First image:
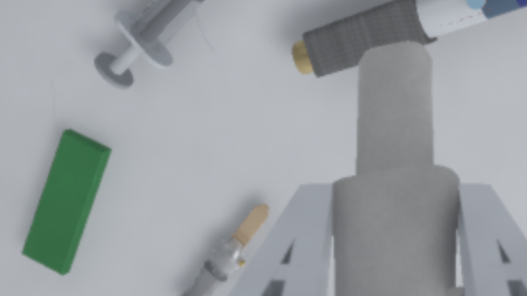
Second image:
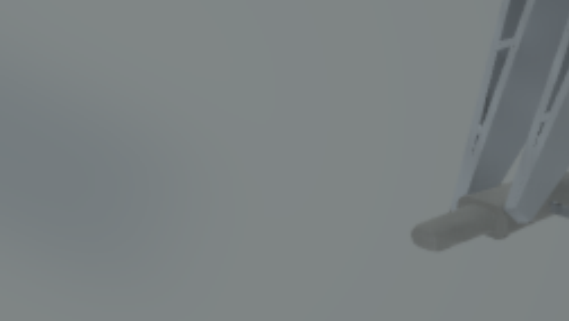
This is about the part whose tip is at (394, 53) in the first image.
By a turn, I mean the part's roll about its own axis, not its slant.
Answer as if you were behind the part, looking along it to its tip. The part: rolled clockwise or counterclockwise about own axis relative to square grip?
counterclockwise
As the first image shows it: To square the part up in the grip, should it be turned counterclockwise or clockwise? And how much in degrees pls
21° clockwise
